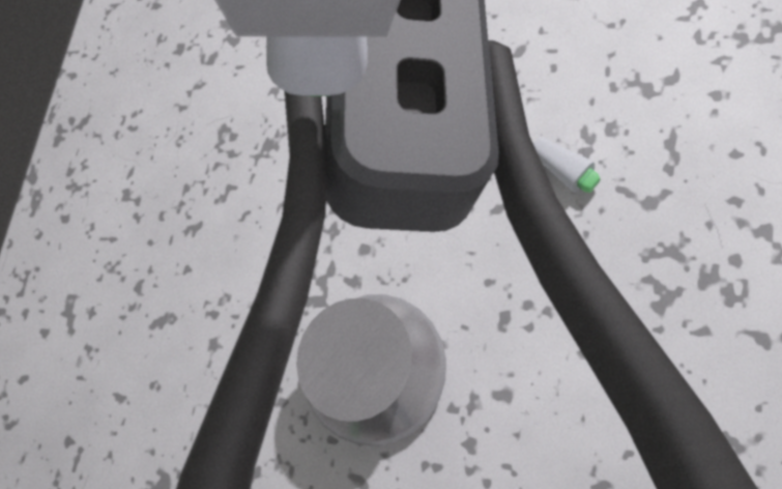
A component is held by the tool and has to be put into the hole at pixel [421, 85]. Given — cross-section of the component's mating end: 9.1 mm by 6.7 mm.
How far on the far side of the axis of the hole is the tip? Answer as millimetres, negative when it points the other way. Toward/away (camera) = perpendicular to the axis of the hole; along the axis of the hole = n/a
-3.6

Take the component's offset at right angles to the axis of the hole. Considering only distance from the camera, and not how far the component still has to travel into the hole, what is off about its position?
It is too close to the camera

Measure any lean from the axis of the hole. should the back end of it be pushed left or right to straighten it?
right

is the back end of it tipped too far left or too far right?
left

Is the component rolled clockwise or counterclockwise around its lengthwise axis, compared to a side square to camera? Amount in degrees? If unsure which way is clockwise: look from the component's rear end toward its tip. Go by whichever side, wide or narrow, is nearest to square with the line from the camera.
clockwise, 5.8°

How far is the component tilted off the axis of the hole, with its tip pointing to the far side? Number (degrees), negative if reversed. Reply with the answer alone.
1.9

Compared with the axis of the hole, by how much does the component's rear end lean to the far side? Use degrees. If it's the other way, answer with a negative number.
-1.9

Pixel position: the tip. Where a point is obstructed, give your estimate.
(319,75)

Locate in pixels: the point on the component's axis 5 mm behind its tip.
(317,53)

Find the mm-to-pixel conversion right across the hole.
6.7

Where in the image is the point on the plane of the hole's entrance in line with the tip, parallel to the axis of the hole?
(318,81)
